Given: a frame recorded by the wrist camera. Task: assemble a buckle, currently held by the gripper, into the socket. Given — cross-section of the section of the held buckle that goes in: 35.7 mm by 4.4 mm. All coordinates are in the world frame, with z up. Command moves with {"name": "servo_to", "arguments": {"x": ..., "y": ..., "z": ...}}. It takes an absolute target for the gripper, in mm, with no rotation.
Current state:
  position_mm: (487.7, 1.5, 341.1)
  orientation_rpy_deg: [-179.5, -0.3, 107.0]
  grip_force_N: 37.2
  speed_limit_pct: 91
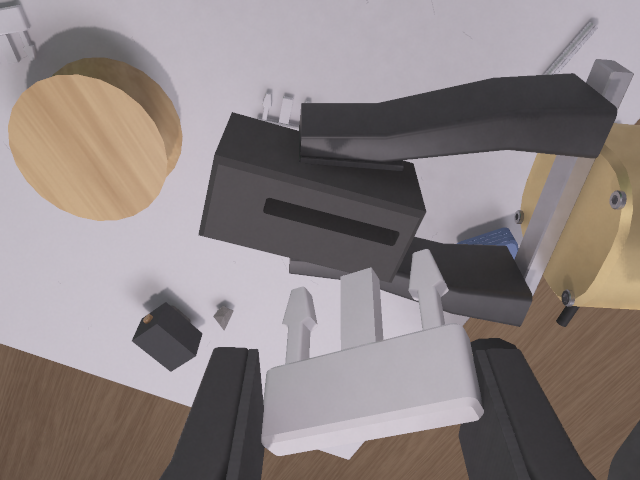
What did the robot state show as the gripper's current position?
(487.7, 1.5, 341.1)

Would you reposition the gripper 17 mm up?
{"name": "servo_to", "arguments": {"x": 487.7, "y": 1.5, "z": 358.1}}
